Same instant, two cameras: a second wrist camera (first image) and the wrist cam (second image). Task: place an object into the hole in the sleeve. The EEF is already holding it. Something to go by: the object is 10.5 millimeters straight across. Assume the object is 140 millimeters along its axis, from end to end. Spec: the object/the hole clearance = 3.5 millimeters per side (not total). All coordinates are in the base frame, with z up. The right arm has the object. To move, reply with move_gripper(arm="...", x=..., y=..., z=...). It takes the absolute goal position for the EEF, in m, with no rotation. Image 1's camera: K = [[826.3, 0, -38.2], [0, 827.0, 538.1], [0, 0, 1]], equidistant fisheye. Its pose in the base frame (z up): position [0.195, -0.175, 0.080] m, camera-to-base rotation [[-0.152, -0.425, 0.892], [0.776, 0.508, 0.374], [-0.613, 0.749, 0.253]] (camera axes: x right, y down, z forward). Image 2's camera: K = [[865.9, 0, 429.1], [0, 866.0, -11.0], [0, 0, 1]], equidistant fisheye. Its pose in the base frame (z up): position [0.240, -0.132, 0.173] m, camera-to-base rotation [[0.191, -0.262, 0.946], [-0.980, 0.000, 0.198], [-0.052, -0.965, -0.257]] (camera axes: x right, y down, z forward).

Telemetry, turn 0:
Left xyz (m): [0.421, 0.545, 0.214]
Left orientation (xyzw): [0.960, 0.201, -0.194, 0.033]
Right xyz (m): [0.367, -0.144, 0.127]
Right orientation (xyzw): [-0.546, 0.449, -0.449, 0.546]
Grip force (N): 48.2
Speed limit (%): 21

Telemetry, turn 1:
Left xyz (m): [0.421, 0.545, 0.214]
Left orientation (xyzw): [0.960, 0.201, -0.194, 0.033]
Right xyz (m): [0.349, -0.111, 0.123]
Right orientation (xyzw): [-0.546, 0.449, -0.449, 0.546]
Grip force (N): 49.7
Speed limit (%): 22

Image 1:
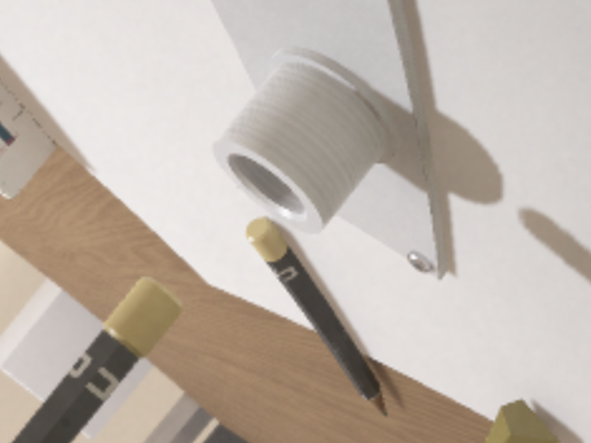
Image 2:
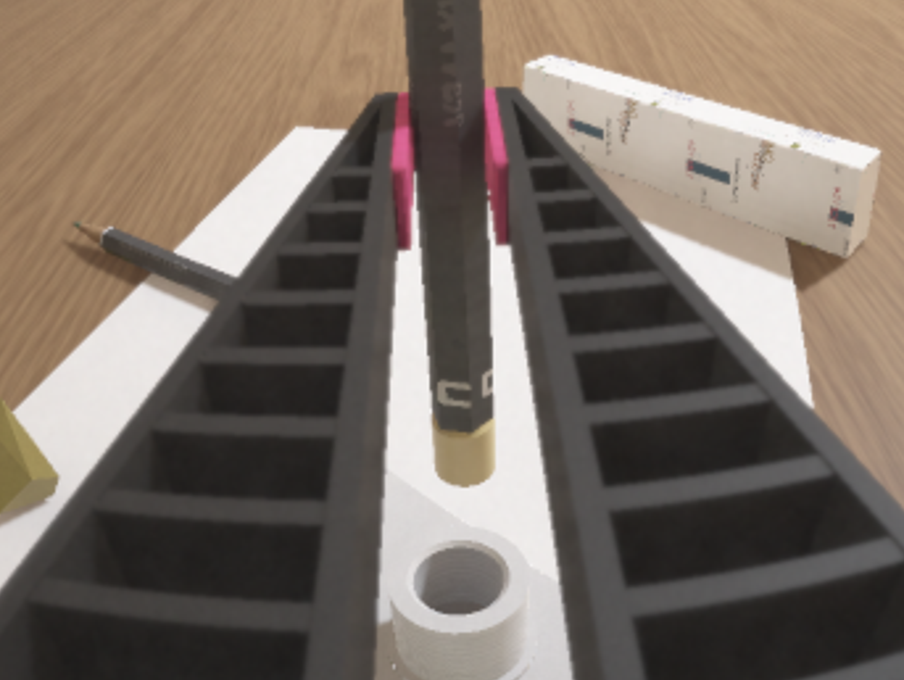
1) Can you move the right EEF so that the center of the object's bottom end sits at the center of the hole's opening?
move_gripper(arm="right", x=0.346, y=-0.109, z=0.094)
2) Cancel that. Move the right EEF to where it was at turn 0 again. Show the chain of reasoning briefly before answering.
Now at [0.349, -0.111, 0.123]
Move by [0.018, -0.033, 0.004]
x: 0.349 + 0.018 = 0.367
y: -0.111 - 0.033 = -0.144
z: 0.123 + 0.004 = 0.127
Answer: move_gripper(arm="right", x=0.367, y=-0.144, z=0.127)
